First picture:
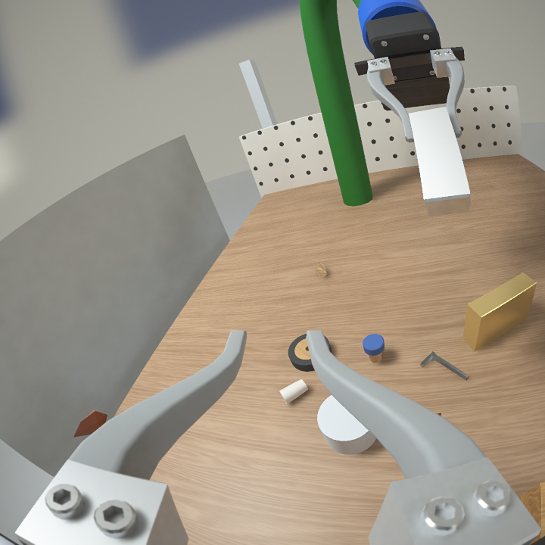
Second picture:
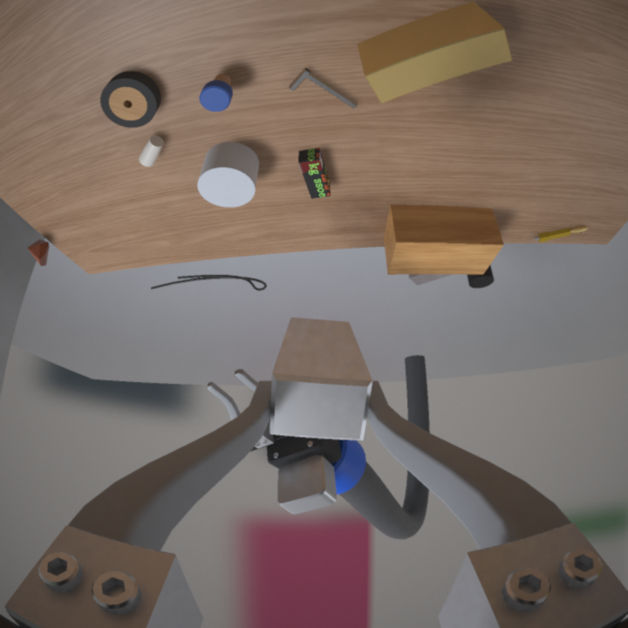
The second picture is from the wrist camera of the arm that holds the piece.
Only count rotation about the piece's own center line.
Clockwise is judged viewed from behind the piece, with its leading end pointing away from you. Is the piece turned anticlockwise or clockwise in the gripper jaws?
clockwise
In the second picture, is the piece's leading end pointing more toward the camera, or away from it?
away
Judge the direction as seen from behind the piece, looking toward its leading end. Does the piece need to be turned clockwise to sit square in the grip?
no
